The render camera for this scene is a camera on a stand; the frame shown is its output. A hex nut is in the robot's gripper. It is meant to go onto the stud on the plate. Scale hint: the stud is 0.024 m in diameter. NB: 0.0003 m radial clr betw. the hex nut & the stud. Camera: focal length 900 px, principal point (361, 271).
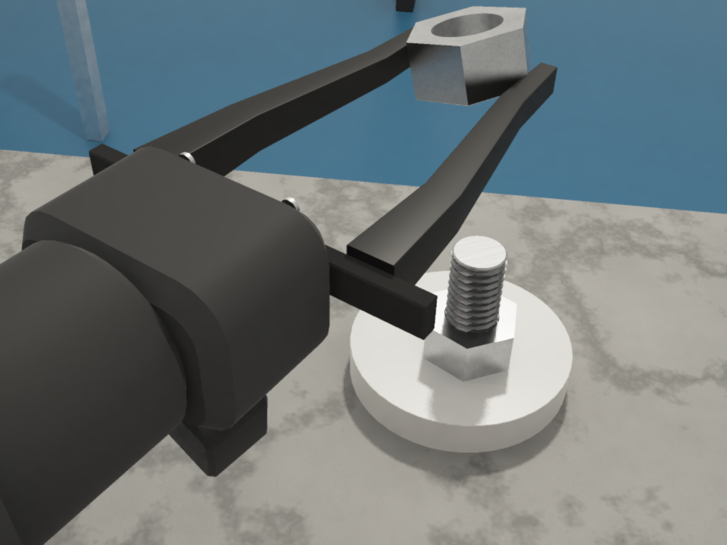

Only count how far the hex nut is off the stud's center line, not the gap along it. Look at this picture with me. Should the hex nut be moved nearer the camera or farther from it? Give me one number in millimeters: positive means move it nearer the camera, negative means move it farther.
-14 mm
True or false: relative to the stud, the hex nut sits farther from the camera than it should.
False
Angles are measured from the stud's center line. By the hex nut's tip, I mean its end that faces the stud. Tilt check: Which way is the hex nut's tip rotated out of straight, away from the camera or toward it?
The tip is rotated 7° toward the camera.
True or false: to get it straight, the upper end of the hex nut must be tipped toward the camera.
True
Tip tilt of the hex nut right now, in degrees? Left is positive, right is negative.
-13°
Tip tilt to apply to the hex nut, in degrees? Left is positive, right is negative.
+13°
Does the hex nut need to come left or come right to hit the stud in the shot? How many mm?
Right, 9 mm
